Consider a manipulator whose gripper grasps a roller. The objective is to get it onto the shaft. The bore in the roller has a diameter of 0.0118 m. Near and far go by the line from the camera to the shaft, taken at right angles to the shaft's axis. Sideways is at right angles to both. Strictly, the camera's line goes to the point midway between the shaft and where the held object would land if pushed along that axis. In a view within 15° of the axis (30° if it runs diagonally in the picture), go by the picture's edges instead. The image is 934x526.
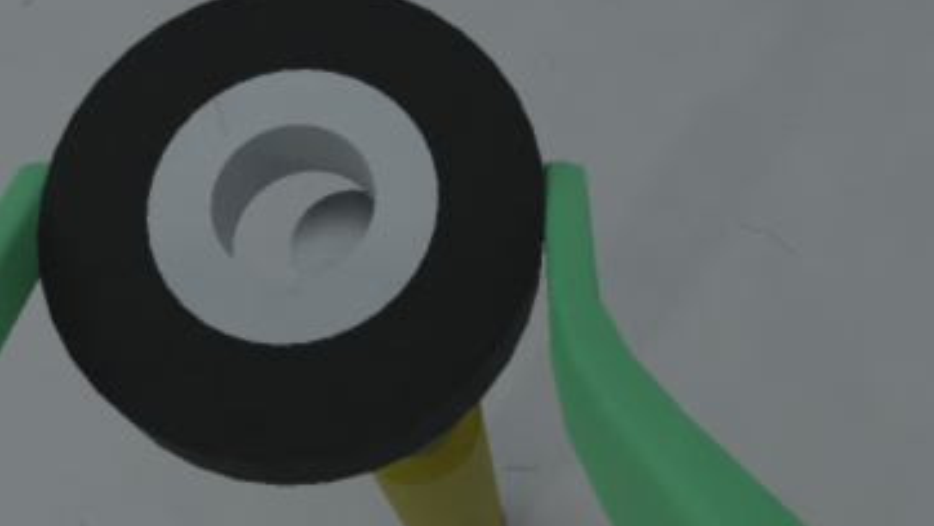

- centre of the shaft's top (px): [349, 246]
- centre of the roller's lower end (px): [309, 242]
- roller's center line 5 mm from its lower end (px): [300, 220]
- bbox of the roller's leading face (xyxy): [73, 36, 540, 486]
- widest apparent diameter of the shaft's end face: 123 px
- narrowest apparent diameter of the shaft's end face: 113 px
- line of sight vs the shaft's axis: 21°
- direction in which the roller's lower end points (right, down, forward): [0.00, 0.49, 0.87]
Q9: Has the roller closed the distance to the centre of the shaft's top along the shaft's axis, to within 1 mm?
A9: yes
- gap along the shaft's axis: 0.8 mm
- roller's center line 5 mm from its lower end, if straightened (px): [298, 219]
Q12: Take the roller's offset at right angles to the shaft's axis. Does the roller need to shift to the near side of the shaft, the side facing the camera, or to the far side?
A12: near
